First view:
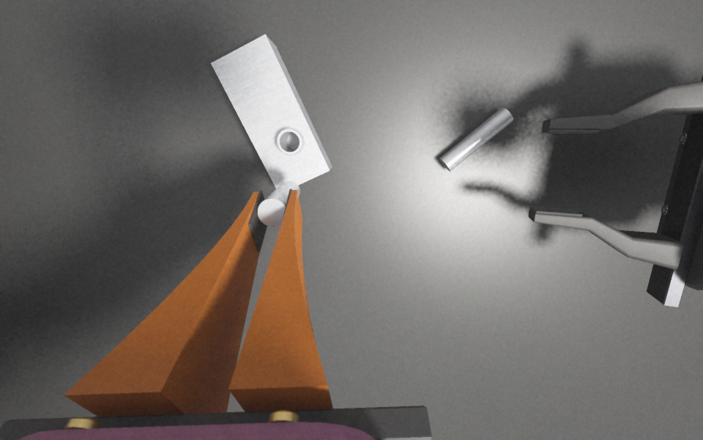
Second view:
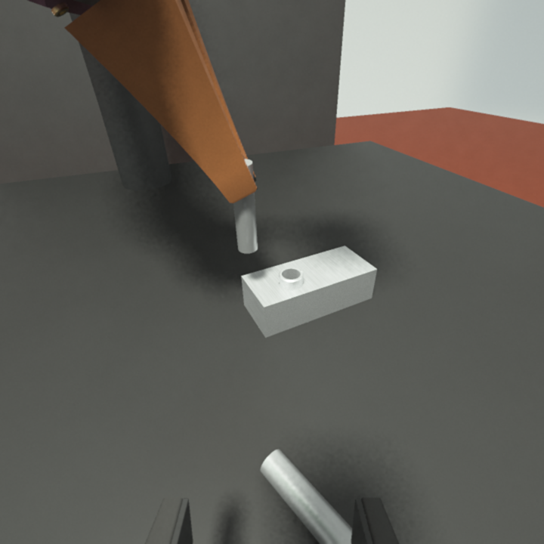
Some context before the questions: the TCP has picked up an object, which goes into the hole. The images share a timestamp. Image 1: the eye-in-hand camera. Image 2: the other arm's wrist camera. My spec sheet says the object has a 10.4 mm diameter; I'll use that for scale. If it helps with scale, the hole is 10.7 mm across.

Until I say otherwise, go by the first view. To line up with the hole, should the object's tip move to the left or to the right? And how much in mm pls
Left, 3 mm
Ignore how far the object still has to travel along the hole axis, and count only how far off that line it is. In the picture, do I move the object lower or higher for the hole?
Move it higher in the picture.
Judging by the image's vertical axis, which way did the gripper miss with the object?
Down
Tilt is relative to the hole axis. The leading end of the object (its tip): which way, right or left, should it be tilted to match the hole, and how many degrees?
Right, 3°
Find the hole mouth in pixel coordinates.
(289, 141)
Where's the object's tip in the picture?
(289, 191)
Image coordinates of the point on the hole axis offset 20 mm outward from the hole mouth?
(281, 142)
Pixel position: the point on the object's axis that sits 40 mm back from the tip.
(275, 209)
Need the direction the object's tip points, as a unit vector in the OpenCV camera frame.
[-0.05, -0.26, 0.96]
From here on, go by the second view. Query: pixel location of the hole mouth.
(291, 273)
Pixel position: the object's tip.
(247, 247)
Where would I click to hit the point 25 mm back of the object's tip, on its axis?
(244, 204)
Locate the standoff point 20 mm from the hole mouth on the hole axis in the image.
(291, 243)
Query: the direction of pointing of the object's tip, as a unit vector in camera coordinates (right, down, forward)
[0.02, 0.79, 0.61]
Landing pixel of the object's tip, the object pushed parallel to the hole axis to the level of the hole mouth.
(250, 278)
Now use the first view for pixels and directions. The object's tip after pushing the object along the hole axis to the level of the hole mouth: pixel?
(296, 185)
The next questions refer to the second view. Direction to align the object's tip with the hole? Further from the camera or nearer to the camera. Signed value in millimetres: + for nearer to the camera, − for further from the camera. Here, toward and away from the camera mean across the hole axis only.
-3
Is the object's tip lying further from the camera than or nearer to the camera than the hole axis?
Nearer
